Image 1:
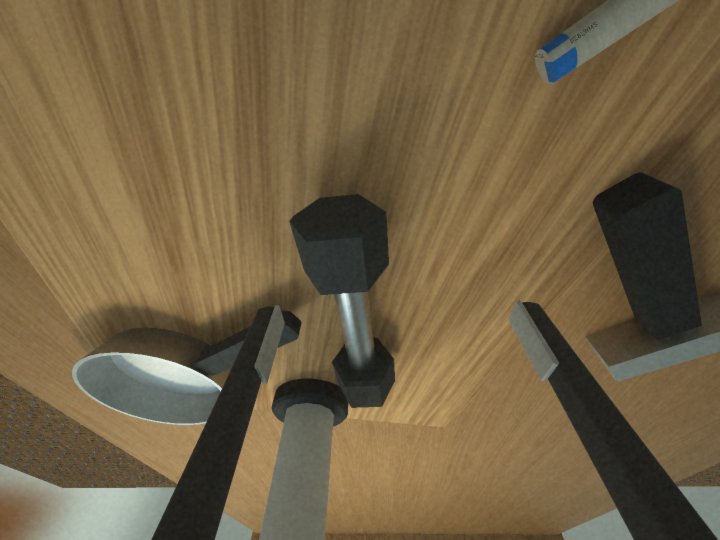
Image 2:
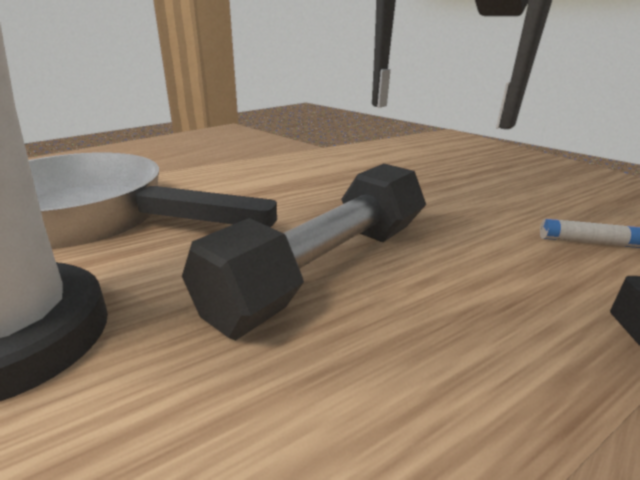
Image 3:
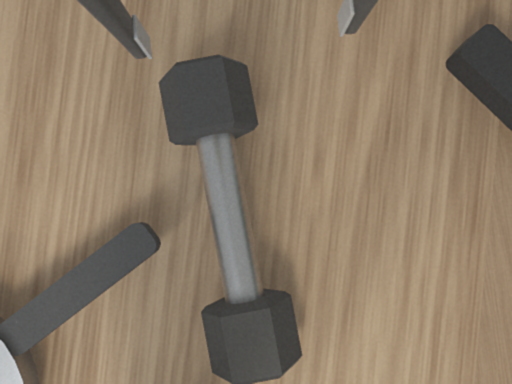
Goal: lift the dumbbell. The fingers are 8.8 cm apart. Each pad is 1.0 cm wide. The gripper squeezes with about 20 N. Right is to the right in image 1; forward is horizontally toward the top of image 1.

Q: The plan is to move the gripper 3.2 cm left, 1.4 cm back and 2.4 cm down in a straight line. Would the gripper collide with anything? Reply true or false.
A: false
